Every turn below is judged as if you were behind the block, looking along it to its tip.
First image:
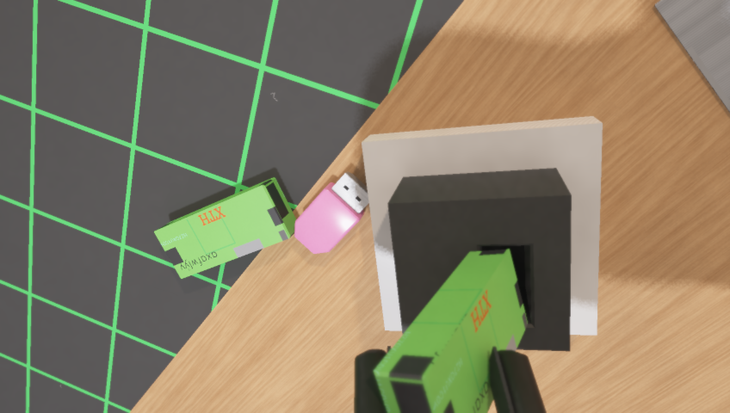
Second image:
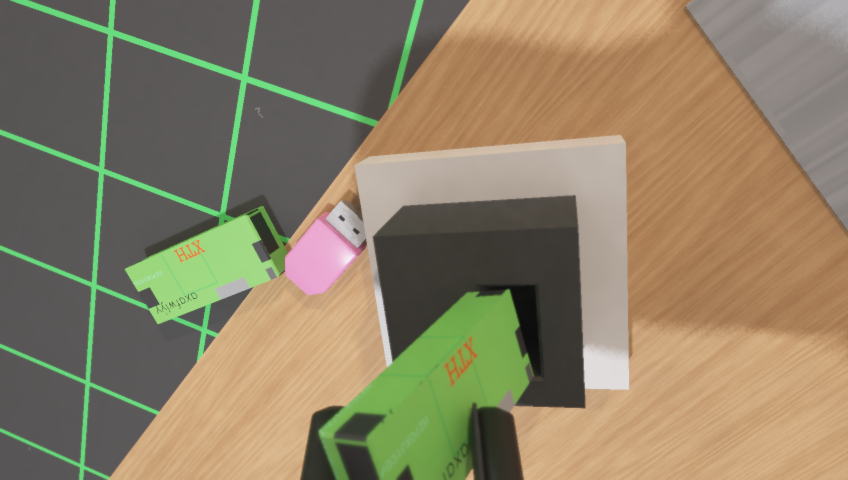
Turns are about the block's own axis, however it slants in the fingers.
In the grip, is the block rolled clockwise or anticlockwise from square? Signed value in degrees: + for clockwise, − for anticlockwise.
-21
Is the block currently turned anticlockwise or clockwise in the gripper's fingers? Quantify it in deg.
21° anticlockwise
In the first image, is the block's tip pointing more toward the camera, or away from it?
away
